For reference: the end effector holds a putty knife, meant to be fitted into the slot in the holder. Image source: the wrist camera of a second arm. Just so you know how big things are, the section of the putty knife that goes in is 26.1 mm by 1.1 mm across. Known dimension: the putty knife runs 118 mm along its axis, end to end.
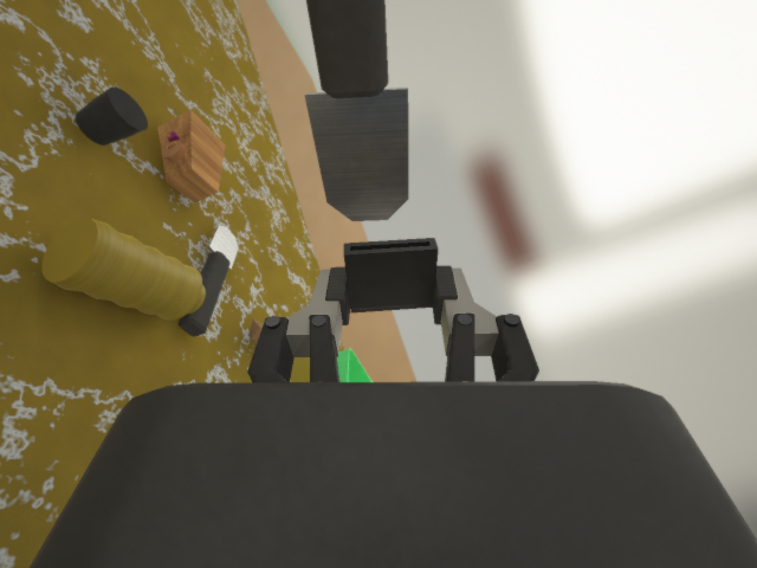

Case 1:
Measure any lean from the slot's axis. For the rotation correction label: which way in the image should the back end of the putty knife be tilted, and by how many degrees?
Right, 2°
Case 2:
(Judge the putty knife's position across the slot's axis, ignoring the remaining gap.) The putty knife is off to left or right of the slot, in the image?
Left
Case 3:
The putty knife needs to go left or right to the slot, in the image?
Right
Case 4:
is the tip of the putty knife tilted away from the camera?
yes
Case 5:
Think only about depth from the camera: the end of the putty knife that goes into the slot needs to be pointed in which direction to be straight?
Toward the camera
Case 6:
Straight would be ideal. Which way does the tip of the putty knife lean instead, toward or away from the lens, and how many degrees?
Away from the lens, 7°
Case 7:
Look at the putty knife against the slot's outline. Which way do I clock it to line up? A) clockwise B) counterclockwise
B
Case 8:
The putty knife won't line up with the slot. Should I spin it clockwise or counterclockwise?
Spin it 5° counterclockwise.
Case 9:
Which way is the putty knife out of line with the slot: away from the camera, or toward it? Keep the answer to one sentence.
It is out of line away from the camera.
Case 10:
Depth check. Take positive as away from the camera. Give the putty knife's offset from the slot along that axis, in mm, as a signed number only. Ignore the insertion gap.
+3
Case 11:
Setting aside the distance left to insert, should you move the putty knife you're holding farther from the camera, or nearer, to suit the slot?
Nearer
